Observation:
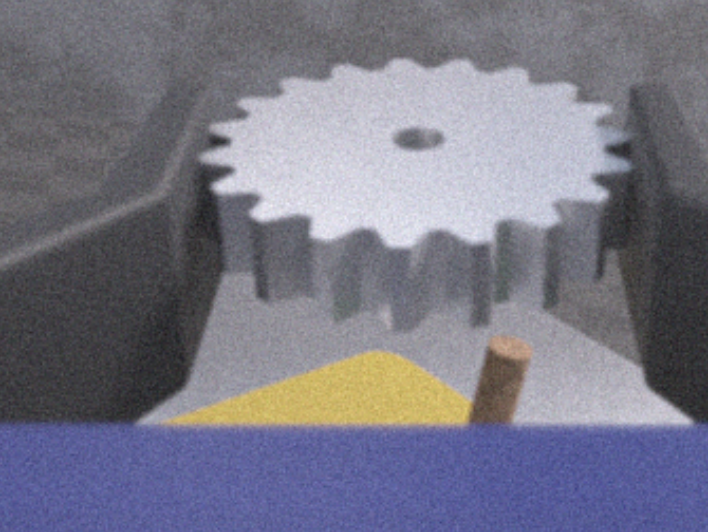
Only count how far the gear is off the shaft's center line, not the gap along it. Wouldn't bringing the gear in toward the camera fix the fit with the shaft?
No
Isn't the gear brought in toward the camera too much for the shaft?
Yes
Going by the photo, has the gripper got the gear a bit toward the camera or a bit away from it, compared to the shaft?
A bit toward the camera, 8.5 mm.
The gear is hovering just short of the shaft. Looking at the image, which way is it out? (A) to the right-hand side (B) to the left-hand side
B
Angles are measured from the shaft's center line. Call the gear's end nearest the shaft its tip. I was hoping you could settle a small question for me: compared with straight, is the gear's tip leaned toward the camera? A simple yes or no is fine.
No
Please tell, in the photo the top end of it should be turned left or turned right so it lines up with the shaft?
right
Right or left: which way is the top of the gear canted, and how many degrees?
Left, 12 degrees
